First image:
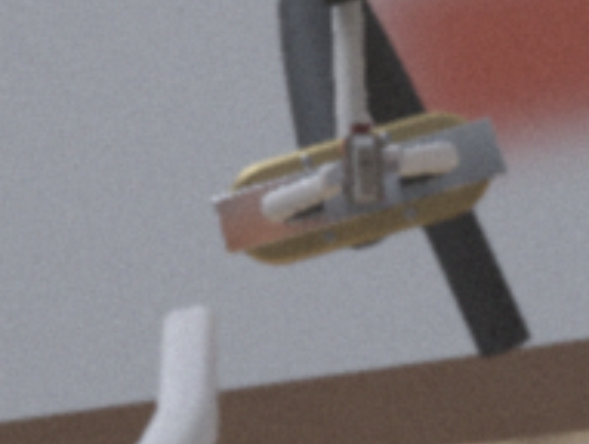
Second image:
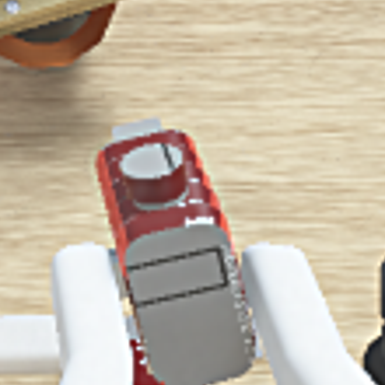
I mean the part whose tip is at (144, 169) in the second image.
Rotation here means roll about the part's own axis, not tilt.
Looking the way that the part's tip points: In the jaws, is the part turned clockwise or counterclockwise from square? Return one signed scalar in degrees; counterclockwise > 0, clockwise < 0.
+15.4

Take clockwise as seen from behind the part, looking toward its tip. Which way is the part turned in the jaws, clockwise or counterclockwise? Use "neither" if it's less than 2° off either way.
Counterclockwise

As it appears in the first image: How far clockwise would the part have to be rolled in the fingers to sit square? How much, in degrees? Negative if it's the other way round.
-15.4

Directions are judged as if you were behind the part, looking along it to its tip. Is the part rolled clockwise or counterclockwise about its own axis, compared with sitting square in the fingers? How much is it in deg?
Counterclockwise, 15.4°

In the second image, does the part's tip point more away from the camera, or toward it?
Away
